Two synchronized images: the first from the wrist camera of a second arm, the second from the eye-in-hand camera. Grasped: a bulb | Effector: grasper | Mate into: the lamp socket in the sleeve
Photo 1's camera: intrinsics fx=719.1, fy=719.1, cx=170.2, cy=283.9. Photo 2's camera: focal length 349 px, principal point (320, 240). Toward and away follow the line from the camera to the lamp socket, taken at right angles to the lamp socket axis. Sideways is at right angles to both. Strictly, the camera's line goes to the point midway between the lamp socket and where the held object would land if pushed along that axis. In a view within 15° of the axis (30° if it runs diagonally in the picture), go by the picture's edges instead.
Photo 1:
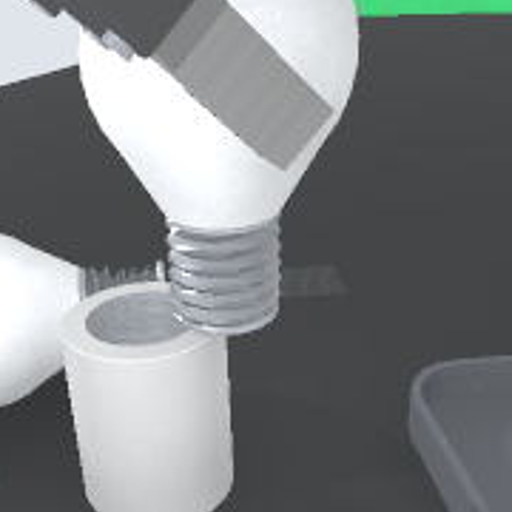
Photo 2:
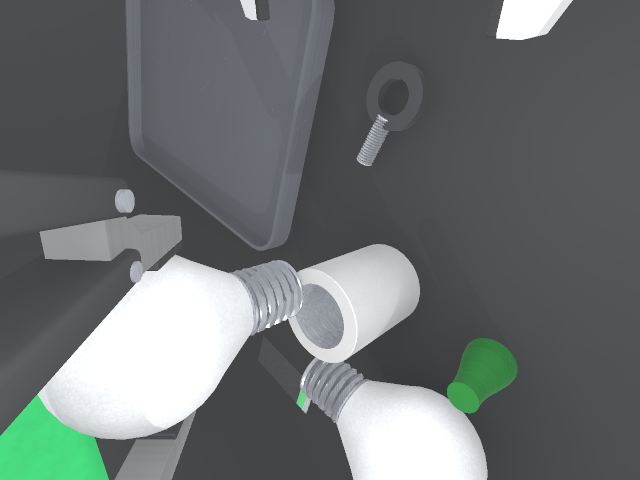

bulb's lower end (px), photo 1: (225, 309)
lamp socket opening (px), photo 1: (141, 317)
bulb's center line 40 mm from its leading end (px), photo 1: (220, 144)
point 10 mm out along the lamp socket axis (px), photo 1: (137, 279)
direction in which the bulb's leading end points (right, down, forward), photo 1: [0.06, 0.89, 0.45]
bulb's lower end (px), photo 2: (284, 288)
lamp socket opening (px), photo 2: (317, 316)
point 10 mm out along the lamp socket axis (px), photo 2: (299, 325)
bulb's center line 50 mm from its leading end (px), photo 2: (170, 328)
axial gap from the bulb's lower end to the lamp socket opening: 0.7 mm
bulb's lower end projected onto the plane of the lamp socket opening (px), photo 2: (286, 287)
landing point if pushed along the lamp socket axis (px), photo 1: (225, 312)
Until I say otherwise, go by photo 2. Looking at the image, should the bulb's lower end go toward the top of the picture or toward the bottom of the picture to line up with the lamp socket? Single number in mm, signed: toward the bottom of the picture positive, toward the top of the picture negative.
16.2
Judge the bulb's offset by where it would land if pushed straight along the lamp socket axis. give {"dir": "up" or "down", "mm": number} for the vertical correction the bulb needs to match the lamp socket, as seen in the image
{"dir": "down", "mm": 16.2}
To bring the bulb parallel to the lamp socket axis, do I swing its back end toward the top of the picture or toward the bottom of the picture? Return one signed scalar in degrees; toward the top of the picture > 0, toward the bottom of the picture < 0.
-1
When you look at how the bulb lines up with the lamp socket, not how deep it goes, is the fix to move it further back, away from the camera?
No
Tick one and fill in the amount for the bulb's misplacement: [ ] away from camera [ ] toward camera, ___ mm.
Away from camera, 11.7 mm
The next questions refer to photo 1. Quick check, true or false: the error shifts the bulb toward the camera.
True
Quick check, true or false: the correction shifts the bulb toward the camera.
False
